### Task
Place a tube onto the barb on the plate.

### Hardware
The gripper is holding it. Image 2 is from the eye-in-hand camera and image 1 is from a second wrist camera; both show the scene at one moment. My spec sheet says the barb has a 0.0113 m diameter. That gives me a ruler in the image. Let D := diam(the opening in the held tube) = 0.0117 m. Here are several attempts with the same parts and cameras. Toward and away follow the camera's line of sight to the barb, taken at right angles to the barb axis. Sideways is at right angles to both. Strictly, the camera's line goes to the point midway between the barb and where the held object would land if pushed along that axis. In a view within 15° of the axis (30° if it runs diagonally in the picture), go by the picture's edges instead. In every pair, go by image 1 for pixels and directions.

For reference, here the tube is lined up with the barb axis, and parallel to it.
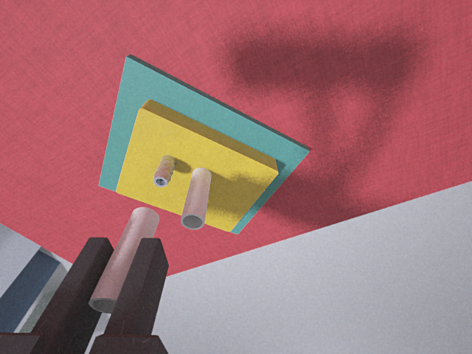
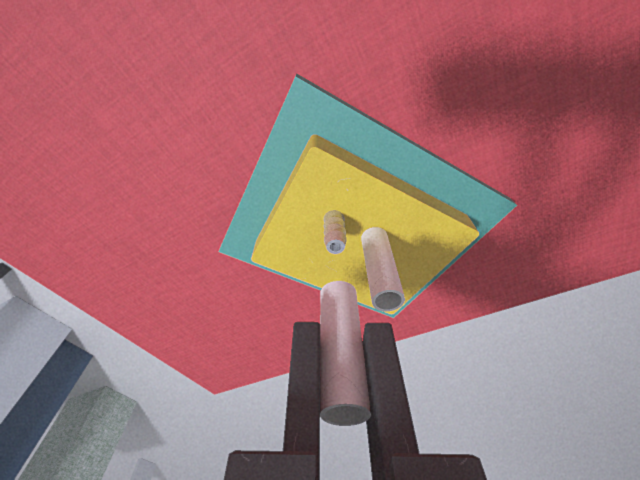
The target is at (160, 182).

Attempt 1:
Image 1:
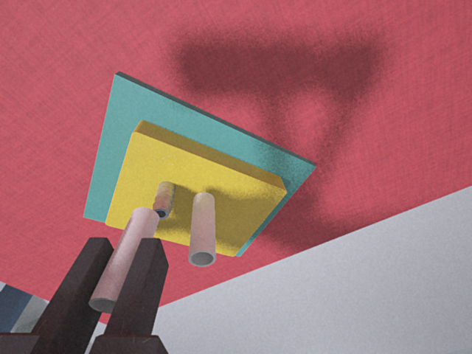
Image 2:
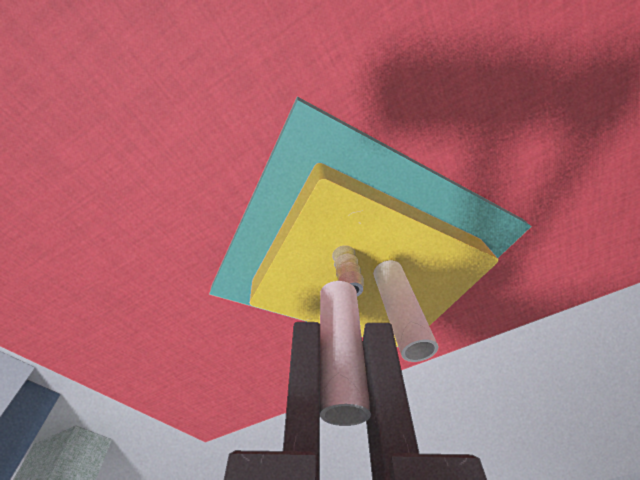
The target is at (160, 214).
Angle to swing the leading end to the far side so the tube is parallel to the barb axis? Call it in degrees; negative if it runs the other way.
4
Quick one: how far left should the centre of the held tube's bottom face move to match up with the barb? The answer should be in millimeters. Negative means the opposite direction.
-7.2
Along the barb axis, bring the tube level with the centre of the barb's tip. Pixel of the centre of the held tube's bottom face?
(147, 211)

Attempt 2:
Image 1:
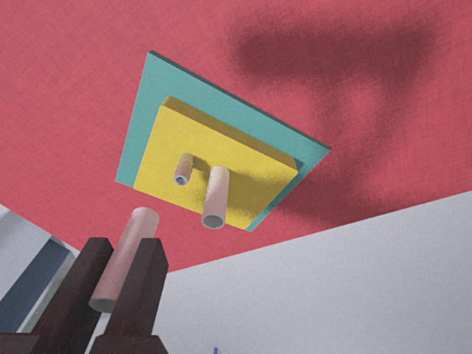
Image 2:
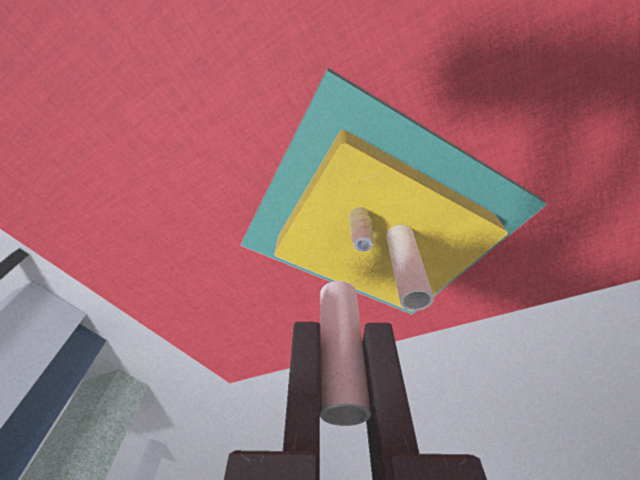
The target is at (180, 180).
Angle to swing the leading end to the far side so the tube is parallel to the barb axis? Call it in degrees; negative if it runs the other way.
-2
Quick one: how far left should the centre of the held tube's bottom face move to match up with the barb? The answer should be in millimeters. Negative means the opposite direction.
-10.9
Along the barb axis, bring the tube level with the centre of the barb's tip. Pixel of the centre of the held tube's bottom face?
(161, 180)

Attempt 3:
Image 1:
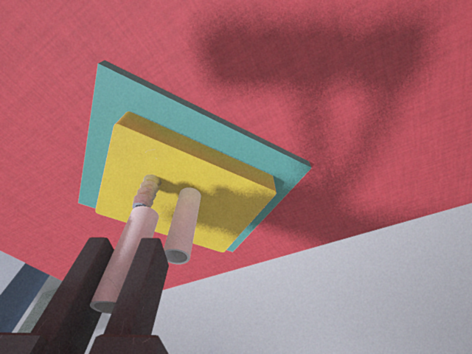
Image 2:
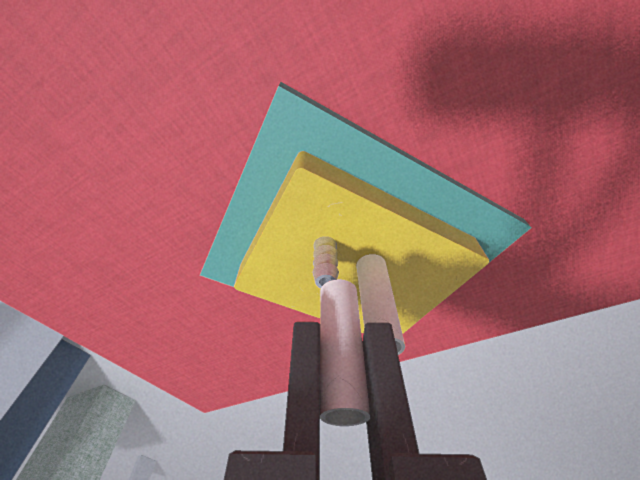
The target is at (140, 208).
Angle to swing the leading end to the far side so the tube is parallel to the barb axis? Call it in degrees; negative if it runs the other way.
2
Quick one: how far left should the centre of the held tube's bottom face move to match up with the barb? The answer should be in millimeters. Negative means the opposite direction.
3.9
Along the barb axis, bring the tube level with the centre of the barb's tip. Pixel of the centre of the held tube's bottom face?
(148, 207)

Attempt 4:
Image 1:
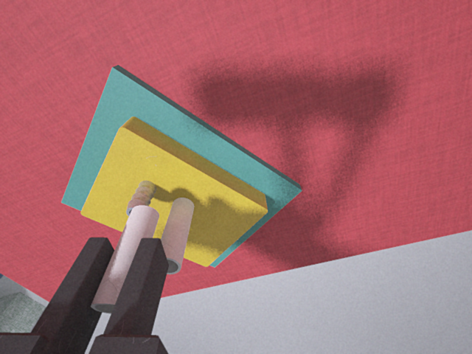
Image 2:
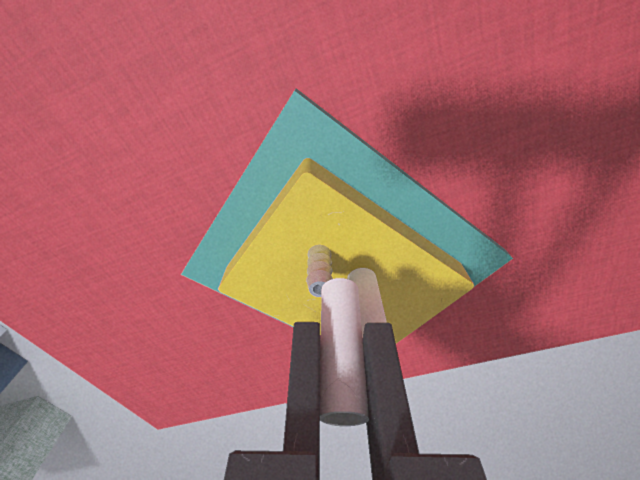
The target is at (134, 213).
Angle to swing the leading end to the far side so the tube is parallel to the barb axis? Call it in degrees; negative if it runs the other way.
9
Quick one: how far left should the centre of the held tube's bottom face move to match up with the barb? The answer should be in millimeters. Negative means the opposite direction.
5.4
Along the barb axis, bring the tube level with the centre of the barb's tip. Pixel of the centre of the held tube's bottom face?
(147, 209)

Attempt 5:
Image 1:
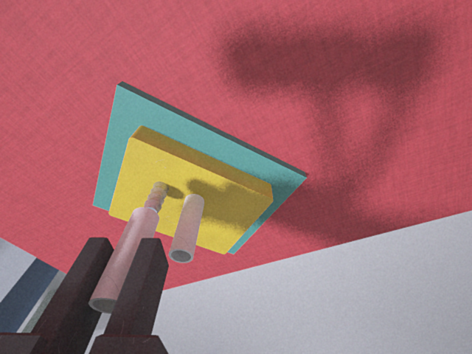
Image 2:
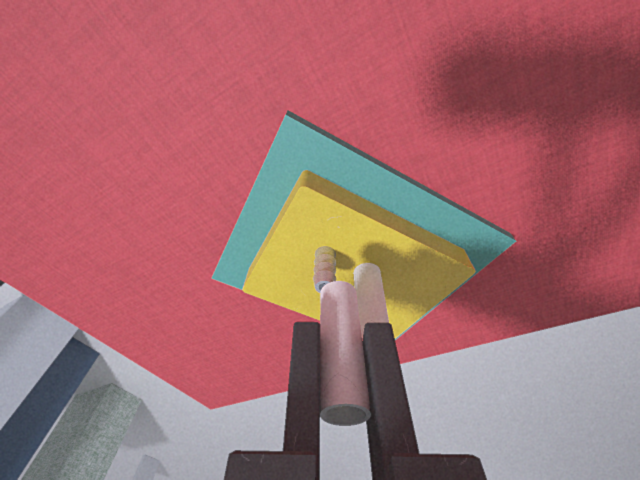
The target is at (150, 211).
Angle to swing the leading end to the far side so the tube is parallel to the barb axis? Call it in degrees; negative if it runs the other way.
-1
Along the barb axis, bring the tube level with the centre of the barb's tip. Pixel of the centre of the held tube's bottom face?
(154, 197)
